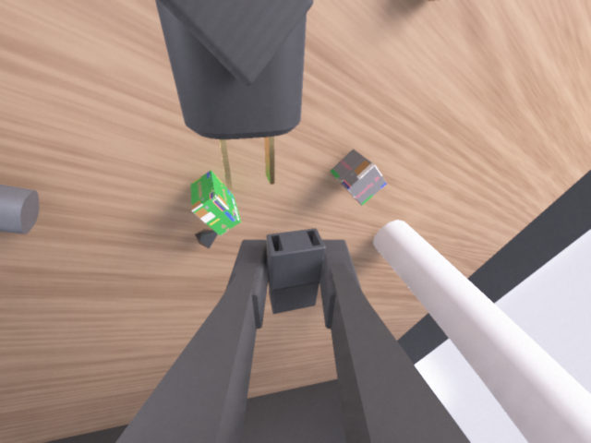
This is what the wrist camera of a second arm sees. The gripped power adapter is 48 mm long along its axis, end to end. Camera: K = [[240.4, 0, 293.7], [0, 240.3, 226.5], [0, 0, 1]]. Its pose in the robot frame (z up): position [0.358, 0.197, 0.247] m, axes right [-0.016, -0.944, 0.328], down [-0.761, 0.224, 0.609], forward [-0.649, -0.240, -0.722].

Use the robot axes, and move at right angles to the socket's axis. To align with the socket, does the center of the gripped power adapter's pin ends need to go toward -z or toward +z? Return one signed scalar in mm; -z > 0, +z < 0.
-10.8
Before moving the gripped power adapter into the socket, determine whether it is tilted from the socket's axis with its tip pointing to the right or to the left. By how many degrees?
0 degrees
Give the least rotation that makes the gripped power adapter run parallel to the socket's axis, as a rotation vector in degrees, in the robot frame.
[0, 0, 0]
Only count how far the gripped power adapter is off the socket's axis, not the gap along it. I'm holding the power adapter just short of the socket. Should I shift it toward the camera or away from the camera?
I should shift it toward the camera.
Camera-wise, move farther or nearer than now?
Nearer
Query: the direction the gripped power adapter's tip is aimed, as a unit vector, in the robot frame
[-1.00, 0.06, -0.01]
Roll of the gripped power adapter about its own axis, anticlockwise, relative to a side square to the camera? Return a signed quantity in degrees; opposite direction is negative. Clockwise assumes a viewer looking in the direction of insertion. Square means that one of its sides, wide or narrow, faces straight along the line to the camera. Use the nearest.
7
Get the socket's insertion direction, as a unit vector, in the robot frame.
[-1.00, 0.06, -0.01]
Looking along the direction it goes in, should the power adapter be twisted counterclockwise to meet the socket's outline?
No.
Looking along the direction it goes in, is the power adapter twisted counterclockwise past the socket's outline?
Yes.
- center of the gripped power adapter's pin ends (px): (250, 182)
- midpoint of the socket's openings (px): (295, 240)
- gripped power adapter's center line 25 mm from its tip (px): (242, 91)
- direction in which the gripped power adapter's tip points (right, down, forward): [-0.04, 0.77, 0.64]
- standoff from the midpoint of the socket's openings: 17.9 mm
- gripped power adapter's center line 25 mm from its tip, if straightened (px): (242, 91)
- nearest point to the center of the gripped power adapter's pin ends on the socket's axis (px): (298, 195)
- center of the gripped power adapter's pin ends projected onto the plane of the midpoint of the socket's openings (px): (253, 227)
